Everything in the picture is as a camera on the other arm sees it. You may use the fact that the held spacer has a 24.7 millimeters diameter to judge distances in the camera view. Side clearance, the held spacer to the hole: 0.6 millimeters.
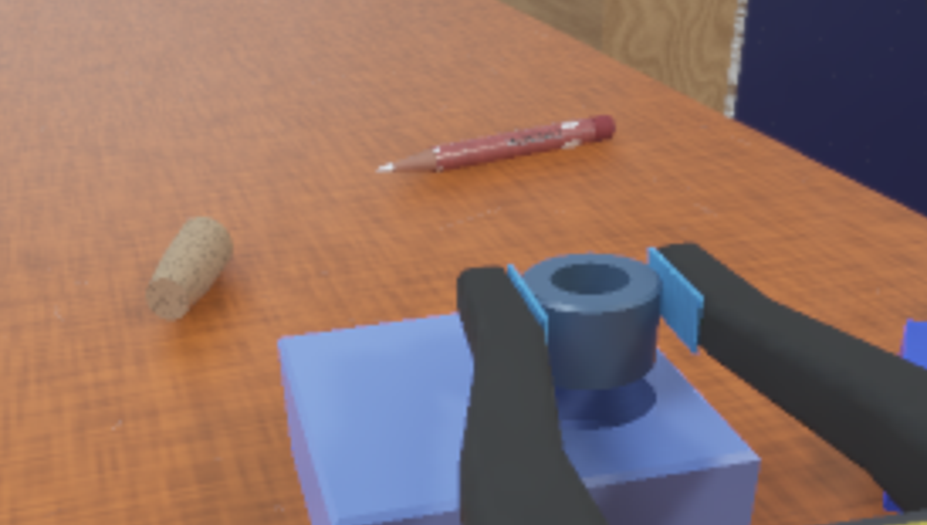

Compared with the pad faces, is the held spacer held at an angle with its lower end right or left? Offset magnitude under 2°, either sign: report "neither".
neither
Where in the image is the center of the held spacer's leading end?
(586, 357)
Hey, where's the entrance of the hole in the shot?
(584, 394)
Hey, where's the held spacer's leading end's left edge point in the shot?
(517, 356)
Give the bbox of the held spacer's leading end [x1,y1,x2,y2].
[518, 328, 655, 390]
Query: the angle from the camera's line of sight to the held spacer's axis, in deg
64°
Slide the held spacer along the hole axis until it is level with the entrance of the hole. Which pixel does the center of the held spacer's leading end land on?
(584, 394)
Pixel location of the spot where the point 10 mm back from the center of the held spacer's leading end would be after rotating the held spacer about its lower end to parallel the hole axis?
(588, 305)
